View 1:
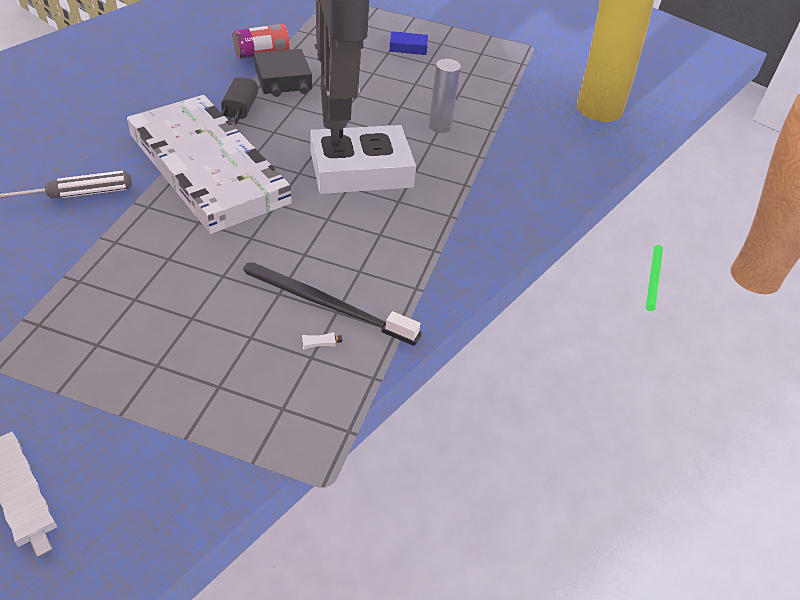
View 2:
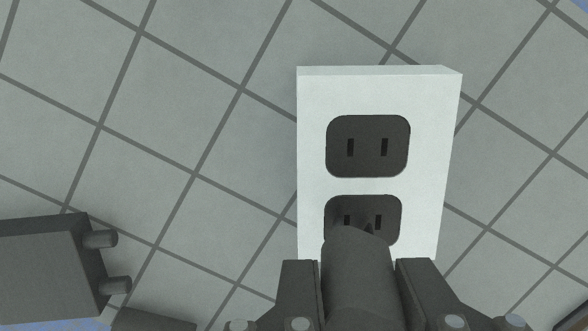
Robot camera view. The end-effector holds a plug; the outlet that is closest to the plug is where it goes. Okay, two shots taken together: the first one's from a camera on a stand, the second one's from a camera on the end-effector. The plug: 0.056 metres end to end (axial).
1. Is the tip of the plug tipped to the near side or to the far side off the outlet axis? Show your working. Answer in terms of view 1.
If it were straight, the plug would be seen about 55° from end-on
It's seen about 59° from end-on
Its tail end leans 59 - 55 = 4° to the far side, so its tip points to the near side
So: near side
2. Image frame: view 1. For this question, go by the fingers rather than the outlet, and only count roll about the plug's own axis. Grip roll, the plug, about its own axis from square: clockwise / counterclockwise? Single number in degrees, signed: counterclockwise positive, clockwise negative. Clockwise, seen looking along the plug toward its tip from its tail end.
-24
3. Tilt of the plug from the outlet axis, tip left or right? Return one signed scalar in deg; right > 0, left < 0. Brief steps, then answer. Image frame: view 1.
Tip at [337, 141]
10 mm back along its center line: [337, 131]
If it were straight, that would be at [338, 131]
The difference has a component of 0.9 px left
At about 1.24 px/mm, that's 0.9 / 1.24 = 0.7 mm
Its tail end leans asin(0.7 / 10) = 4° that way, so its tip points right
So: 4
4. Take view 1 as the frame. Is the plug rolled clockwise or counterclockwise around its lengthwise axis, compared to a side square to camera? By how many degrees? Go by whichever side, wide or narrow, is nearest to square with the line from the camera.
17° clockwise
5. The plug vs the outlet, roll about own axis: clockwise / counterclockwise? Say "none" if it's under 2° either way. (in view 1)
clockwise
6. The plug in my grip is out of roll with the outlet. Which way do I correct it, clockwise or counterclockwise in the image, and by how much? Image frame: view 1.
Counterclockwise, by 24°.
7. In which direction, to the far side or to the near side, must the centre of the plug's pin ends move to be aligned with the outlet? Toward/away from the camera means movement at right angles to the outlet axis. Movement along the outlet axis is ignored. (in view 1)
near side
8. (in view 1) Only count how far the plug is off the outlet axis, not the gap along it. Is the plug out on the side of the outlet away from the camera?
Yes
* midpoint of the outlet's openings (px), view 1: [337, 146]
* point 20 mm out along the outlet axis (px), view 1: [338, 125]
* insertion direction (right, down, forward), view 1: [-0.08, 0.68, 0.73]
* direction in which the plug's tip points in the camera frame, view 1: [0.00, 0.74, 0.68]
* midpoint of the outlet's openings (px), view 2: [362, 222]
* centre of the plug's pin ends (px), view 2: [352, 222]
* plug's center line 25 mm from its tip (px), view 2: [356, 263]
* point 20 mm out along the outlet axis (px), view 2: [372, 251]
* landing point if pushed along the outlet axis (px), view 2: [351, 220]
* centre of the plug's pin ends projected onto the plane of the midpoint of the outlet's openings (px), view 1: [337, 143]
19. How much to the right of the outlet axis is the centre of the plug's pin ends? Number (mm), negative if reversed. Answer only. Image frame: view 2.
-4.0
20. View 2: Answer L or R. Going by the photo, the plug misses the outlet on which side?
L
